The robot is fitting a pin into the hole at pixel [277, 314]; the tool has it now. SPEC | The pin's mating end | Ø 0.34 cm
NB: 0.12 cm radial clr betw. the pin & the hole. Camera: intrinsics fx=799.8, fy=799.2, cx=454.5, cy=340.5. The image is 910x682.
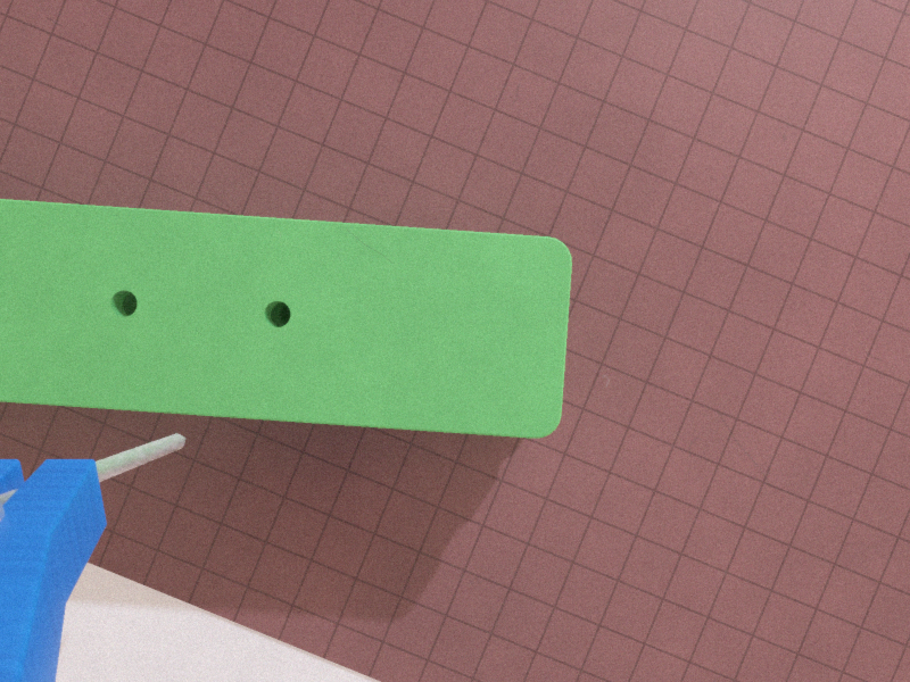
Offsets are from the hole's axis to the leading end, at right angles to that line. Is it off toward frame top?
No
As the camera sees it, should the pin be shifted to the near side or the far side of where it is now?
the near side
